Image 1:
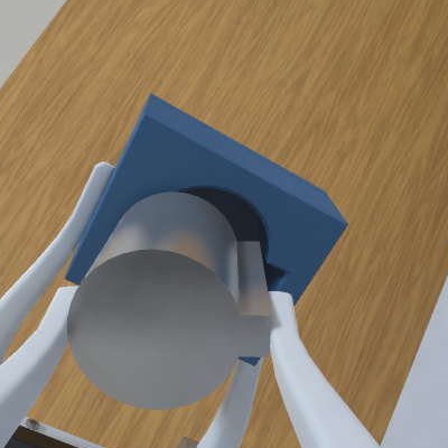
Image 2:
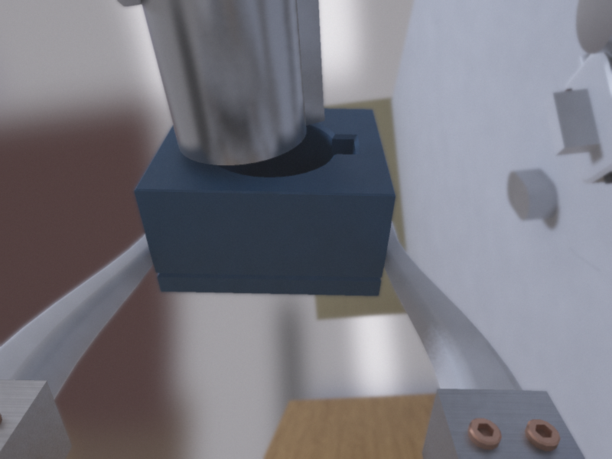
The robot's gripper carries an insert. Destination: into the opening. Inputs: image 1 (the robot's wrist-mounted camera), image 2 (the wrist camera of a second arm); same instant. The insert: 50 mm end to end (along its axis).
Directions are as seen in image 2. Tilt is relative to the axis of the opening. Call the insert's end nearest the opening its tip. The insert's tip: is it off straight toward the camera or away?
Toward, by 3°.
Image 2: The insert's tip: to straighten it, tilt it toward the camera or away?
Away, by 3°.
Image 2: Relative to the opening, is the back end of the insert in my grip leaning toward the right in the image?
No
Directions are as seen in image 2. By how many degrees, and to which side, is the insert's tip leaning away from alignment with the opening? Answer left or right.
5 degrees, right
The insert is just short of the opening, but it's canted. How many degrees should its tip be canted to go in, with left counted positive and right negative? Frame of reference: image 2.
+5°
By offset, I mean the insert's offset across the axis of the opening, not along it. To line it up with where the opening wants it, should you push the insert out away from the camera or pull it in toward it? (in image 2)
Push out
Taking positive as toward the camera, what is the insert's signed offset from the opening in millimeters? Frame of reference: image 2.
+2 mm
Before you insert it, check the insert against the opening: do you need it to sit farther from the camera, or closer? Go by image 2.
Farther
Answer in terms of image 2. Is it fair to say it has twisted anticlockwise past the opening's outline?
Yes
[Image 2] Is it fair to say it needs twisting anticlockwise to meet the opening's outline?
No
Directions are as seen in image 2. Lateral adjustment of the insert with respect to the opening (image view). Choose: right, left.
Right
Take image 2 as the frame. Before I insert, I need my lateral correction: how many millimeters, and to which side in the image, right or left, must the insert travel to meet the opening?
8 mm, right
